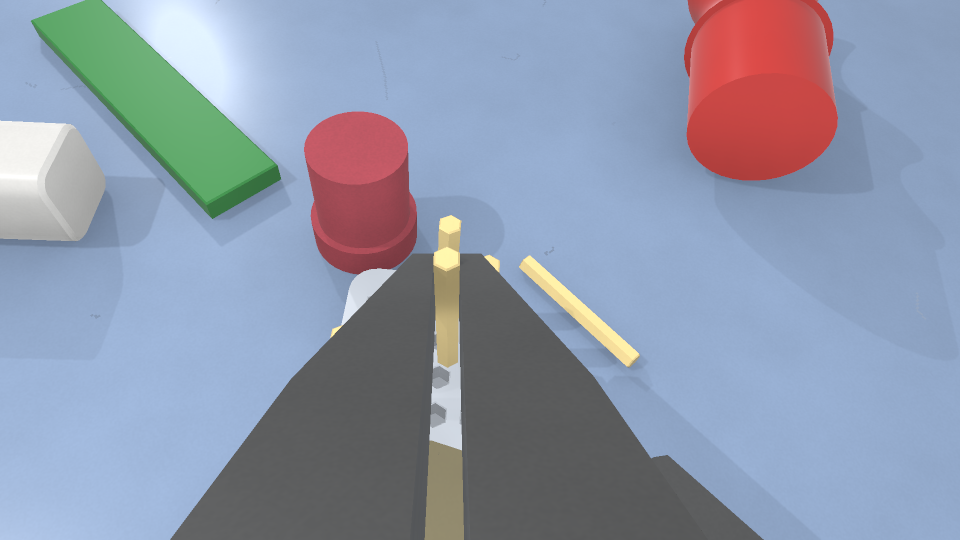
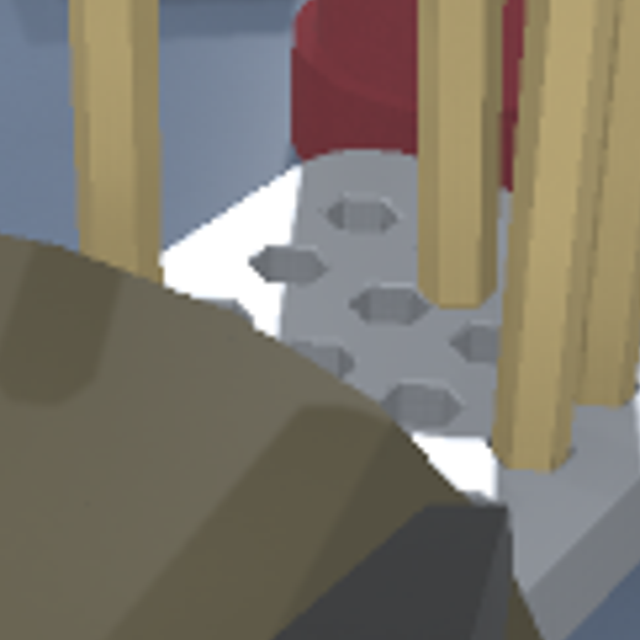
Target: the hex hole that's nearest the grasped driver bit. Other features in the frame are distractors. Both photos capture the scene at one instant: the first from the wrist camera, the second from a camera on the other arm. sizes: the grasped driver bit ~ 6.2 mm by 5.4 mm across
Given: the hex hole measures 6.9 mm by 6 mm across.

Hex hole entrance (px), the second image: [421, 402]
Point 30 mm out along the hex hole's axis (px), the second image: [440, 59]
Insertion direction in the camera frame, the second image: [-0.15, 0.79, 0.59]
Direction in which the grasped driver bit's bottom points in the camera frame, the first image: [-0.04, 0.54, 0.84]
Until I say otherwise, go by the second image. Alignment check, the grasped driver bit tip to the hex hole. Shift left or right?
Left
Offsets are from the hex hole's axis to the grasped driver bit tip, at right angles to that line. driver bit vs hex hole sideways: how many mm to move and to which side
2 mm, left
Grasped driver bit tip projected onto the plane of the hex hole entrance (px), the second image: [449, 408]
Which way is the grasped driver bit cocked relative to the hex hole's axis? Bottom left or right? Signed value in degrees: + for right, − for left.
3
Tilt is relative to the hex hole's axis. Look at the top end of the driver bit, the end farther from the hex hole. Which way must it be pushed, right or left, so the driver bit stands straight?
Right
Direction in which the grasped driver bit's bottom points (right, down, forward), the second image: [-0.10, 0.78, 0.61]
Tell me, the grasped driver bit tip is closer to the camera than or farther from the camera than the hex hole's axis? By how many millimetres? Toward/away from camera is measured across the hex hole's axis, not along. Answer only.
Closer, 1 mm
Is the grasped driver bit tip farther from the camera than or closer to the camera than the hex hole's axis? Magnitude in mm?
Closer, 1 mm
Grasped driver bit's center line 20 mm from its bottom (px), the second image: [459, 57]
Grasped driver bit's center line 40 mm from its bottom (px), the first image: [446, 277]
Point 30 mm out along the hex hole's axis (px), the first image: [440, 322]
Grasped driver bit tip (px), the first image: [447, 357]
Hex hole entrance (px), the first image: [438, 376]
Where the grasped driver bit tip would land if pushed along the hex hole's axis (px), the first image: [446, 375]
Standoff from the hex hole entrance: 11 mm
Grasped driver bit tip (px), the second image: [456, 293]
